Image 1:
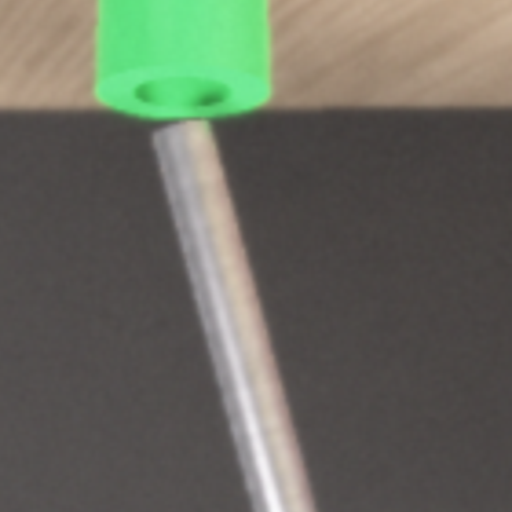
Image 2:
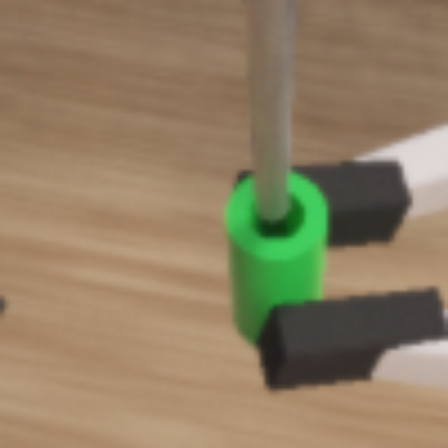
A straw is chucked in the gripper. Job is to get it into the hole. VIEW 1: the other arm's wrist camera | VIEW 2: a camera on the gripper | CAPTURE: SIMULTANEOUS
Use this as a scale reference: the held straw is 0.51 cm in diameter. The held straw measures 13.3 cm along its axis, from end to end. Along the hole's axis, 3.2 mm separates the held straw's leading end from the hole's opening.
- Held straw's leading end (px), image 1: (180, 129)
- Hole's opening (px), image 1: (182, 92)
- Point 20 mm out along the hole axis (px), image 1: (182, 318)
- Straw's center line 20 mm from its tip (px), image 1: (240, 349)
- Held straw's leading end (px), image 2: (271, 204)
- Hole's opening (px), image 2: (276, 214)
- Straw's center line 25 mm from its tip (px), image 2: (271, 160)
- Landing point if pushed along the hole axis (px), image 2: (272, 214)
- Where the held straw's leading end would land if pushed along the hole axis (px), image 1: (180, 95)
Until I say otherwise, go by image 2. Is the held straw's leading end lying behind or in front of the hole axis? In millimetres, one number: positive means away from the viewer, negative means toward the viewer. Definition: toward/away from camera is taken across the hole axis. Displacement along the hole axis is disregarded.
0.0
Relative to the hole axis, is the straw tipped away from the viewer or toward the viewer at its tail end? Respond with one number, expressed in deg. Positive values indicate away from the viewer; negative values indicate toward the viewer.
-15
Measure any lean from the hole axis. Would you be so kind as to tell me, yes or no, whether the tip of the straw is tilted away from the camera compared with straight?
Yes
